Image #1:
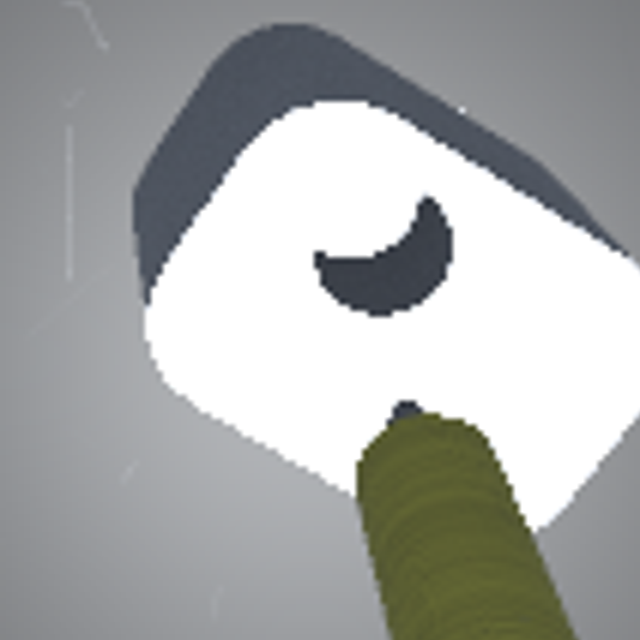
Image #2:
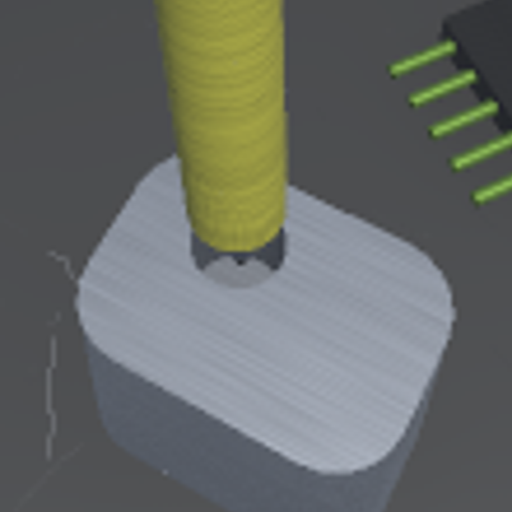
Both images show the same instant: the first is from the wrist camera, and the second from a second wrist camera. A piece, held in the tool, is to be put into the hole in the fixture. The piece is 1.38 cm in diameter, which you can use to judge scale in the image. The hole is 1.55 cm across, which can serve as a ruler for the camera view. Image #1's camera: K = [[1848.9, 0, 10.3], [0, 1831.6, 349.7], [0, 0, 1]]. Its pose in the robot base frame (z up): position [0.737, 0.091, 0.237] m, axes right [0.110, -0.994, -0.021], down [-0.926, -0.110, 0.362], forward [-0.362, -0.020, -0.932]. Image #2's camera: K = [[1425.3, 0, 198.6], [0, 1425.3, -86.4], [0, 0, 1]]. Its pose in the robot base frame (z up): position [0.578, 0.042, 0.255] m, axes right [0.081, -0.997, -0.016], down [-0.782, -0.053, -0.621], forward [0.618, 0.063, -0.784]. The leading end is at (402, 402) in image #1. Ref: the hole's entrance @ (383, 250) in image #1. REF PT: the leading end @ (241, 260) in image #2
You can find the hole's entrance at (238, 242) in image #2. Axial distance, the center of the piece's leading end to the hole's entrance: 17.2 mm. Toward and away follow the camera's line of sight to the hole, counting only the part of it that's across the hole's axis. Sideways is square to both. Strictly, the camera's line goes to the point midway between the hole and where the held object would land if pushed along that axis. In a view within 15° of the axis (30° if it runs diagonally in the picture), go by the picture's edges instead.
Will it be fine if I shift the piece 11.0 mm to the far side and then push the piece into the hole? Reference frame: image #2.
Not yet. Swing the piece's rear end 3° right, pivoting on its leading end. Then make that move, and push it straight in.
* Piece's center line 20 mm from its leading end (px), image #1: (430, 487)
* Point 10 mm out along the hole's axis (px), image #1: (399, 280)
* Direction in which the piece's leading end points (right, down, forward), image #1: [0.07, -0.37, 0.93]
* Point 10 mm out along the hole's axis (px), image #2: (238, 214)
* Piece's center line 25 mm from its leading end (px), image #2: (234, 181)
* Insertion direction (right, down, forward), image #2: [0.02, 0.62, 0.78]
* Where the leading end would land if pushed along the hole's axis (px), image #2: (240, 308)
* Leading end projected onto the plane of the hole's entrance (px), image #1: (375, 343)
